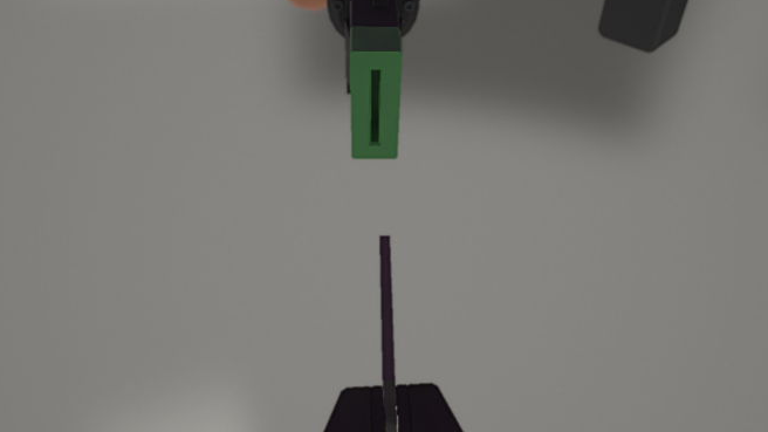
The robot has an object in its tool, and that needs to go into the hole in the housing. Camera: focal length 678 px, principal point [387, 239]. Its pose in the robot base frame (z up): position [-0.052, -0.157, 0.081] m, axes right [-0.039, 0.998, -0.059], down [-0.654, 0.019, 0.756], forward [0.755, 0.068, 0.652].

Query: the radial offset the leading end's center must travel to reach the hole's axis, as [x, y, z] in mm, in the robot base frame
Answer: [0.5, -0.4, 6.9]
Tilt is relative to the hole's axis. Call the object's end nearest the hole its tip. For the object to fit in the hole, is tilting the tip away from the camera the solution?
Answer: Yes
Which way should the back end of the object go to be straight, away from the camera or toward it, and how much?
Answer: Toward the camera, 2 degrees.
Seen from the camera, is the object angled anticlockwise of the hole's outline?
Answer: Yes
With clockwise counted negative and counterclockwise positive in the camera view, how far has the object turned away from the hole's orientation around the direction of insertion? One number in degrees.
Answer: +3°
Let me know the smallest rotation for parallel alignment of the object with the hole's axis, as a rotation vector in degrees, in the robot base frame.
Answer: [0, -2, -1]
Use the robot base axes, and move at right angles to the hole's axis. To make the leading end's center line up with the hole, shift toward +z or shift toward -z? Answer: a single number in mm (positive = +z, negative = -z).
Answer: 6.9
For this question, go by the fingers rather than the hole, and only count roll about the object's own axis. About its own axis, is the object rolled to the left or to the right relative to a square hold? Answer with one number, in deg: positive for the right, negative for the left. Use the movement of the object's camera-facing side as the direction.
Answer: 0
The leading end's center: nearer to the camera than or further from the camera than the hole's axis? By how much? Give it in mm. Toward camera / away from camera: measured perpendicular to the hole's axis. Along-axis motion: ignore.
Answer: nearer, 6.8 mm
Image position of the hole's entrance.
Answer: [375, 108]
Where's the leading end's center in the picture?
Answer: [386, 275]
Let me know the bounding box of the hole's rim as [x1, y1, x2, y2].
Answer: [370, 70, 380, 143]
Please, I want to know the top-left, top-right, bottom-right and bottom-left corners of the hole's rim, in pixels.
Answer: [371, 70], [380, 70], [378, 143], [370, 143]
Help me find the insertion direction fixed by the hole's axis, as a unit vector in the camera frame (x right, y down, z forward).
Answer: [-0.03, -0.70, 0.71]
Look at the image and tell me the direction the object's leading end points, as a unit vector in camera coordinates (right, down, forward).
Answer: [-0.02, -0.72, 0.69]
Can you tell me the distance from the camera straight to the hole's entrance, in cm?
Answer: 19.6 cm
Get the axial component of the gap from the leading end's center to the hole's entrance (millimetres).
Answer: 70.3 mm
